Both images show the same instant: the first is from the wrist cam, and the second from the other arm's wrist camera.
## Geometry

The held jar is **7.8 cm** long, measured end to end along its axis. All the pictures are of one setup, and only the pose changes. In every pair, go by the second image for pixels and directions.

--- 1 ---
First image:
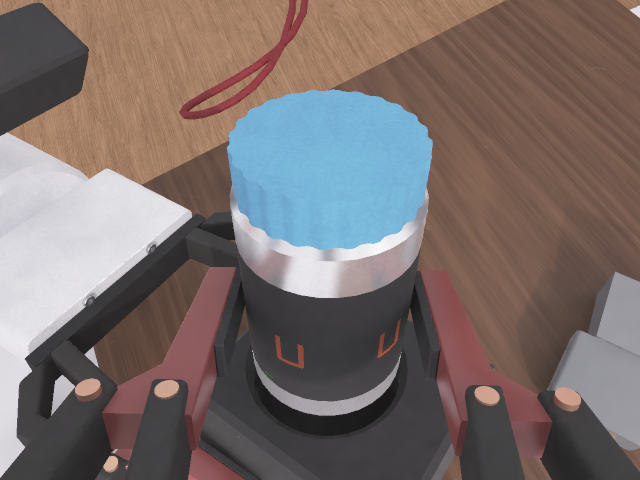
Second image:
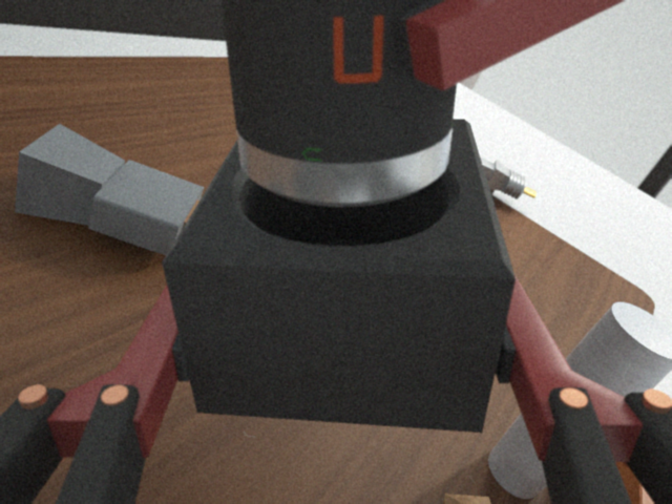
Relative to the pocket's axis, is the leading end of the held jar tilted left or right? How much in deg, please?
0.0°
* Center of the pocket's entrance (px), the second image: (344, 183)

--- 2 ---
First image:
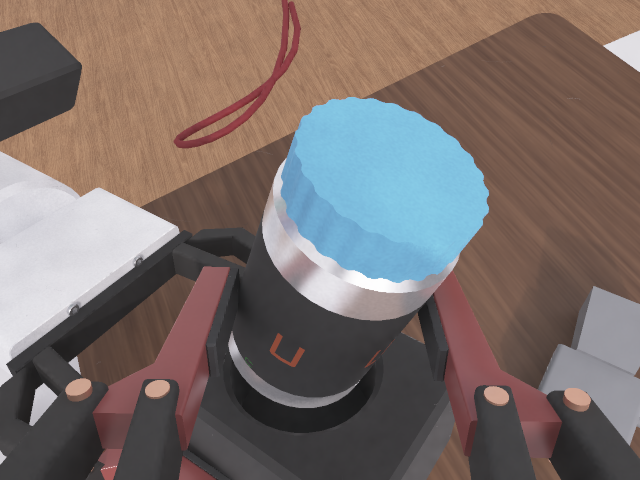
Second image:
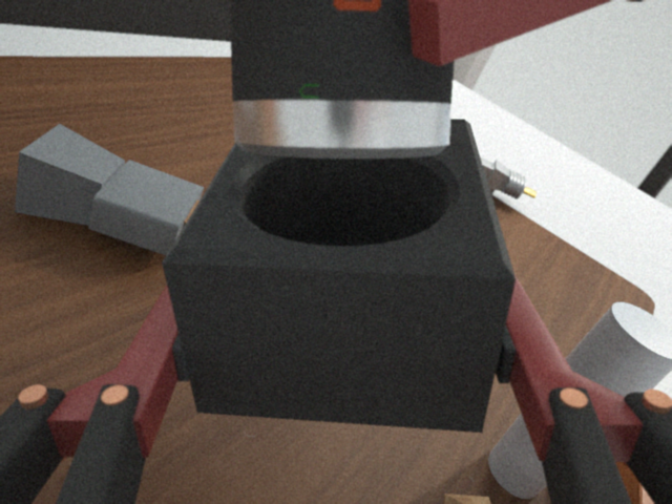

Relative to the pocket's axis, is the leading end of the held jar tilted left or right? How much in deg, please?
Left, 1.1°
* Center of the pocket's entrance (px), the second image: (344, 183)

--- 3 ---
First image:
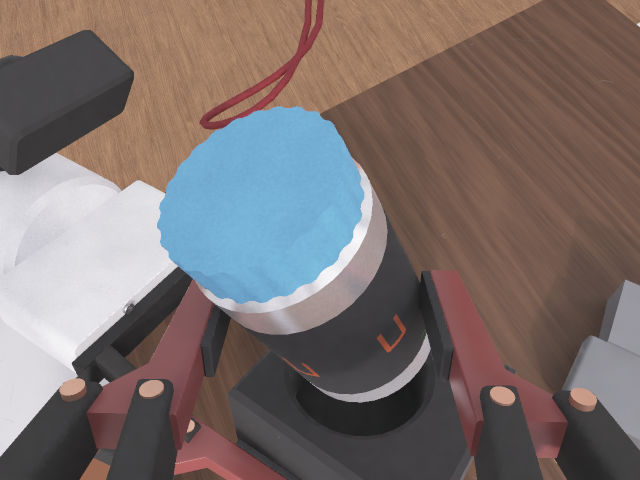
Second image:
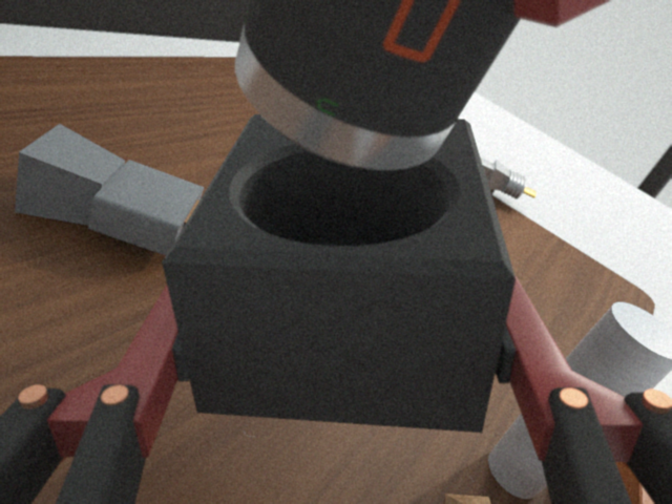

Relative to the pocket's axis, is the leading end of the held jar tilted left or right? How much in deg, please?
Left, 20.8°
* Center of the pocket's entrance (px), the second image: (344, 183)

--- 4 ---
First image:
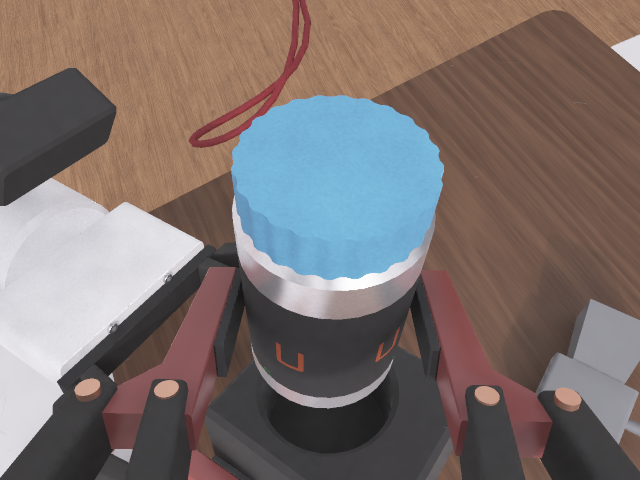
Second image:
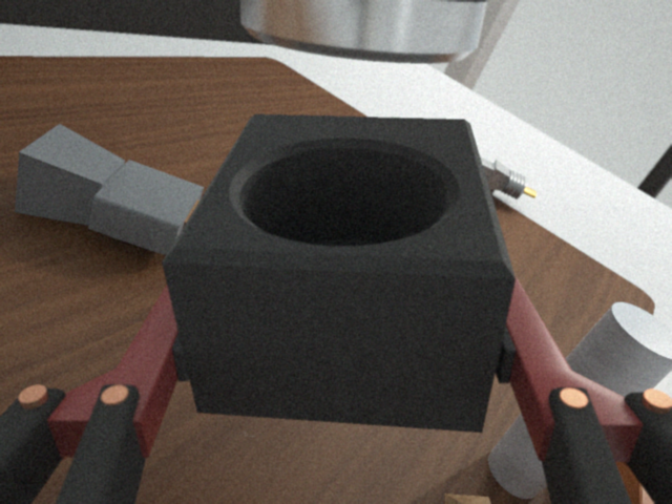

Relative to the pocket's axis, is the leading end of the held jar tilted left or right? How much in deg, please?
Left, 5.9°
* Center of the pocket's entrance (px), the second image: (344, 183)

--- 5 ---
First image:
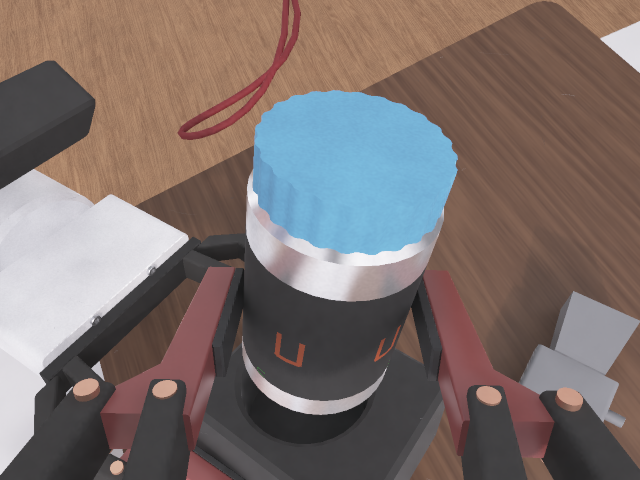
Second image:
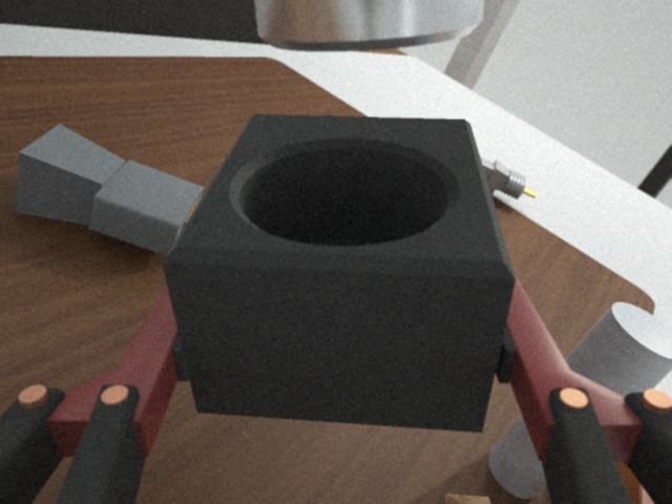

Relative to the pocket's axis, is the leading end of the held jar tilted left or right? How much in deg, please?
Right, 3.4°
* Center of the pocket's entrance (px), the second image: (344, 183)
